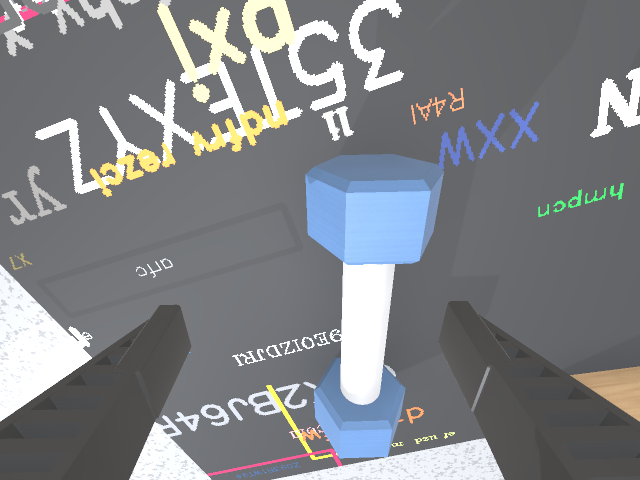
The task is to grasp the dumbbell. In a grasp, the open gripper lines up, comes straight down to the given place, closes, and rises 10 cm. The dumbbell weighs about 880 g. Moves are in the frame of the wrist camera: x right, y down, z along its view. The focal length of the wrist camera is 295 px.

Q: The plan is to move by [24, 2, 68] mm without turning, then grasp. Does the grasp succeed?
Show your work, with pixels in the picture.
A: Open fingertips: [280, 296] and [435, 294]
Their height above the table: 2 mm
Way in: clear.
The fingers overlap it by 34 mm from their tips.
Width at the pads: 24 mm
Once gripped, the pads press on it head-on.
Weight: about 880 g
Center of mass: [364, 323], 1 mm horizontally from the middle of where it's gripped
The pads can hold that.
Answer: Yes

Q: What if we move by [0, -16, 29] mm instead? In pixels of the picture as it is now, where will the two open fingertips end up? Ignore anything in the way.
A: [215, 273] and [416, 271]

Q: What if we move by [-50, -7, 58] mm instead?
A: [142, 283] and [309, 281]

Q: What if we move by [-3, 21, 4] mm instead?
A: [184, 380] and [430, 376]

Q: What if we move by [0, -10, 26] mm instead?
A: [213, 286] and [418, 283]

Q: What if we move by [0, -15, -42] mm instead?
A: [97, 315] and [522, 309]

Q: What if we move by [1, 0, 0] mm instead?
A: [188, 326] and [444, 322]
